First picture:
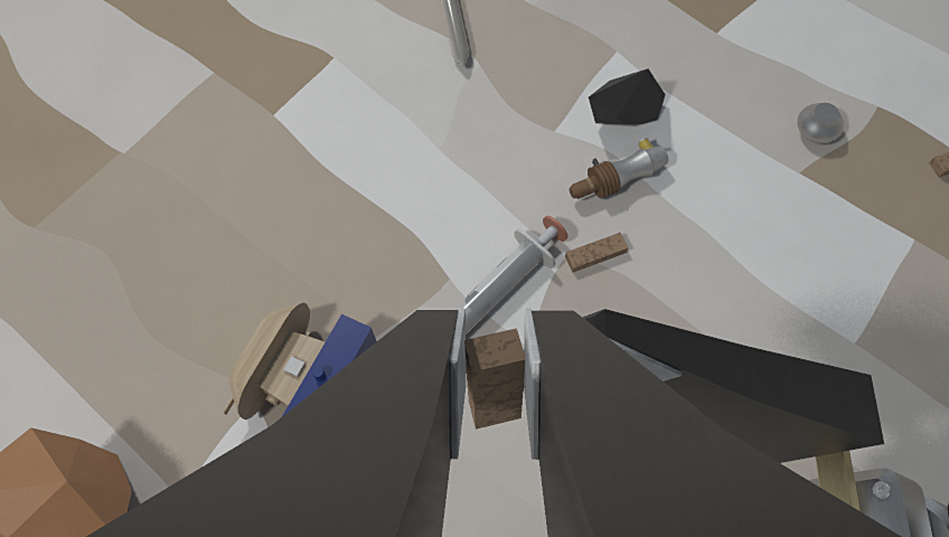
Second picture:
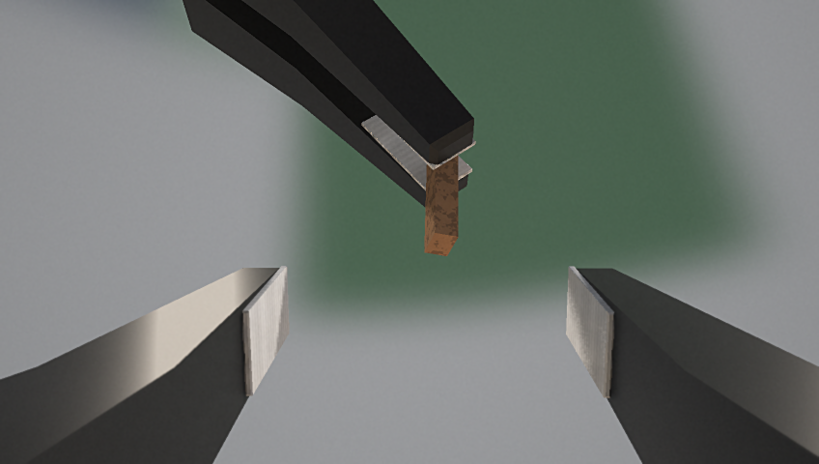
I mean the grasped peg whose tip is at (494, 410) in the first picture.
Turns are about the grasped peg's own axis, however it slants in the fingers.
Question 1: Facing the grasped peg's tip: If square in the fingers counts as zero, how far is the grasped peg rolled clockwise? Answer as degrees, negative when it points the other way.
+14
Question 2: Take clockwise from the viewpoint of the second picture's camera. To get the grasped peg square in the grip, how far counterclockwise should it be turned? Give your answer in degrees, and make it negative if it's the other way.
+14
